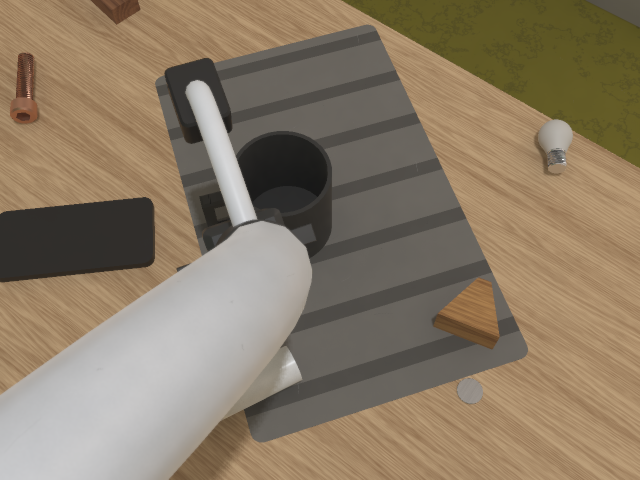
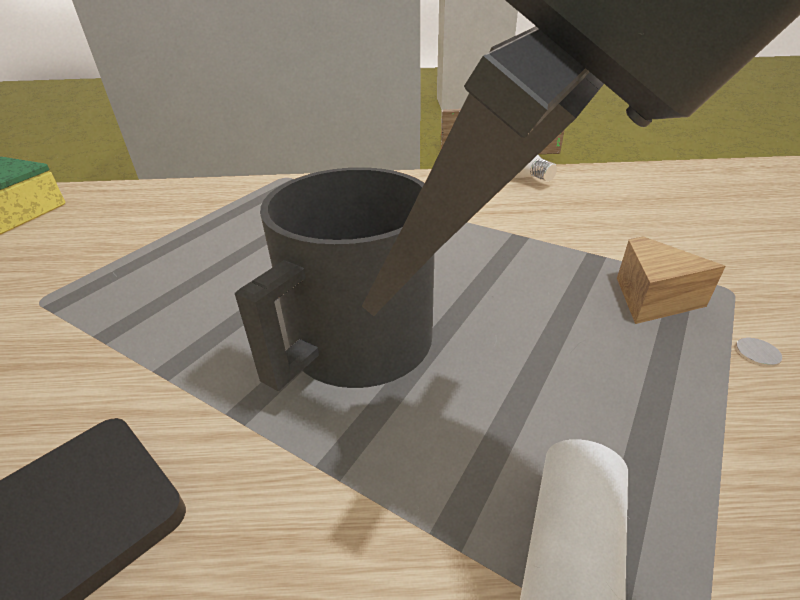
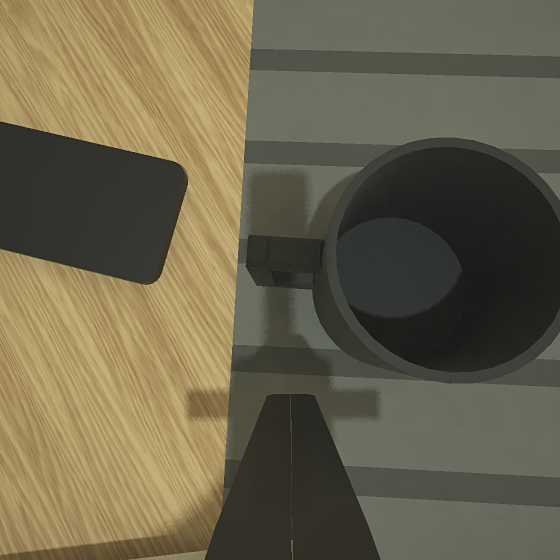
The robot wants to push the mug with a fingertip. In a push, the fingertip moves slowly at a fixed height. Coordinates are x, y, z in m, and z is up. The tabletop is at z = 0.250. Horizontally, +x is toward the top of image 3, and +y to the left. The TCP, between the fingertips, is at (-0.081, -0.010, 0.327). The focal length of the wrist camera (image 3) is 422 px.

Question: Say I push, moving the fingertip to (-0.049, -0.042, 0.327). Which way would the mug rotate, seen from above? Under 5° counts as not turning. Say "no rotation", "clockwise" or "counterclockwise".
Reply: no rotation
